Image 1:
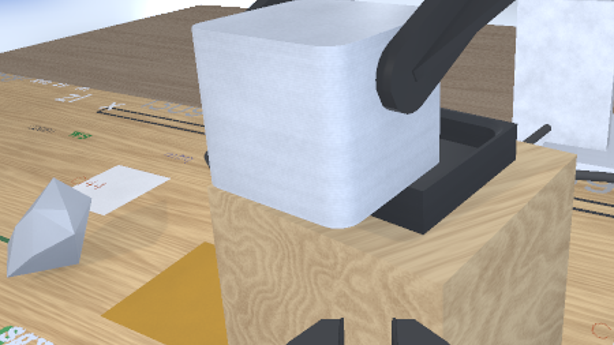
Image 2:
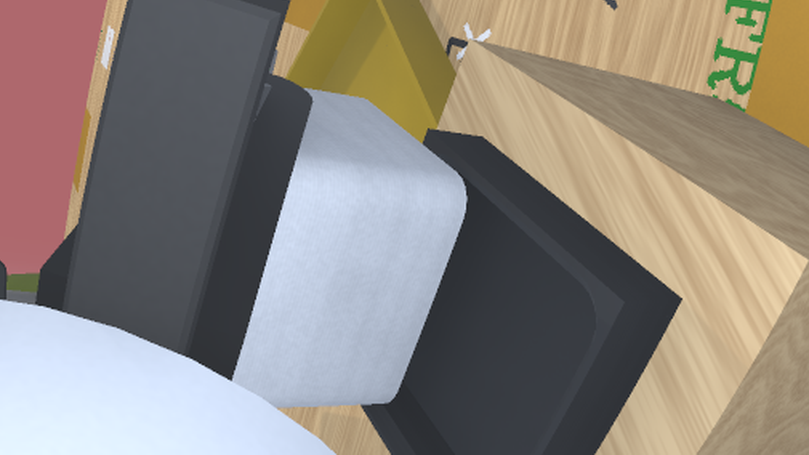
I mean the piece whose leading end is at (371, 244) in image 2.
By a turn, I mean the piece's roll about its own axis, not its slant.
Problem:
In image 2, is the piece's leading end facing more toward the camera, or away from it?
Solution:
away
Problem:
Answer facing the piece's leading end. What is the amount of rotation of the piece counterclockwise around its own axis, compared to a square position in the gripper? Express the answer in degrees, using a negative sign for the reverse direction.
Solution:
-3
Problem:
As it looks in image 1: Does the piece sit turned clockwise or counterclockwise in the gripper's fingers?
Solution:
counterclockwise
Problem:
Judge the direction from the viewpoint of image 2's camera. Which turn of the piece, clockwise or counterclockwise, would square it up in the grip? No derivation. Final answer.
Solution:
clockwise
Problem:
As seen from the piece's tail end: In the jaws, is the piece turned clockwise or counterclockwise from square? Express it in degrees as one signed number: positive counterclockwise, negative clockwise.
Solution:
3
